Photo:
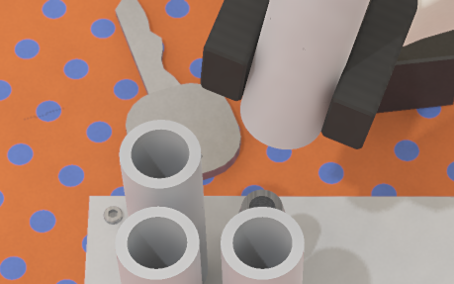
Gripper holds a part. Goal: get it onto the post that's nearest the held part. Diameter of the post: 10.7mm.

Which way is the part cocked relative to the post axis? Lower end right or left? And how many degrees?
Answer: 10° left
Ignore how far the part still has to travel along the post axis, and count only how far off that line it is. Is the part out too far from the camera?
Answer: No
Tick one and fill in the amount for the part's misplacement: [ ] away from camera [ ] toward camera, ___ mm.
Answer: Toward camera, 1.1 mm
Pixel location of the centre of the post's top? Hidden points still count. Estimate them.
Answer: x=262, y=207
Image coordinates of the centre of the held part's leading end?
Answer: x=282, y=114
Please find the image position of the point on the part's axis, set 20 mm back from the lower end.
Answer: x=303, y=48
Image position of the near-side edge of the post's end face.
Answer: x=261, y=224
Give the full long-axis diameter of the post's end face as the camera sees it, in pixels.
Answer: 41
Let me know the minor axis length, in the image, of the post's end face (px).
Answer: 35
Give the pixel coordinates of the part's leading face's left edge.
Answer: x=240, y=109
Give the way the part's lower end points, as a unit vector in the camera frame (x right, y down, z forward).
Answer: [-0.21, 0.46, 0.86]
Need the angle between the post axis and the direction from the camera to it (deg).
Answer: 31
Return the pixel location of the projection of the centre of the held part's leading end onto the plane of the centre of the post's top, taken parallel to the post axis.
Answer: x=279, y=211
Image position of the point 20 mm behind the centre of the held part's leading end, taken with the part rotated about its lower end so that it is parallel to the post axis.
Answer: x=283, y=47
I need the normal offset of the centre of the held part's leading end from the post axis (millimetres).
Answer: 3.7
